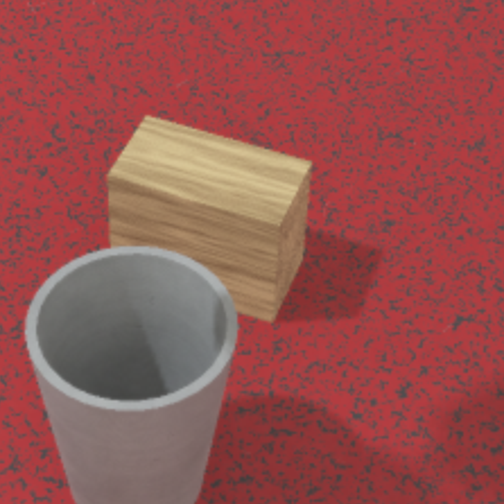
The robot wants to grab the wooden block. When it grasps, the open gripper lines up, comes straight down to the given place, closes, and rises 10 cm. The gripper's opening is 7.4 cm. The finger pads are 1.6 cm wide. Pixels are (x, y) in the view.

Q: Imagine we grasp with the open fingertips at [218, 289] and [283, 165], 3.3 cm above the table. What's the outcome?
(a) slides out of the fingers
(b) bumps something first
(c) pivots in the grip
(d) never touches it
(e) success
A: e
